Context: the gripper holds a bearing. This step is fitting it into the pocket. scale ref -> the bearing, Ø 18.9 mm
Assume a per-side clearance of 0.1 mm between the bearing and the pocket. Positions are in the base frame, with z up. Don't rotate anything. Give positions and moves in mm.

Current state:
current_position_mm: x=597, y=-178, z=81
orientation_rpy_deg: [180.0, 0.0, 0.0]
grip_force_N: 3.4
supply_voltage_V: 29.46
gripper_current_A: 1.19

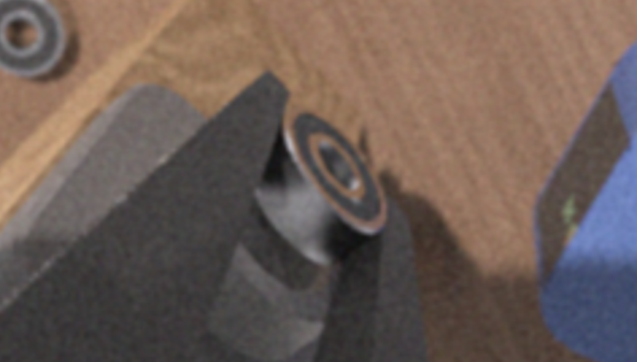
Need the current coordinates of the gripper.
x=597, y=-178, z=81
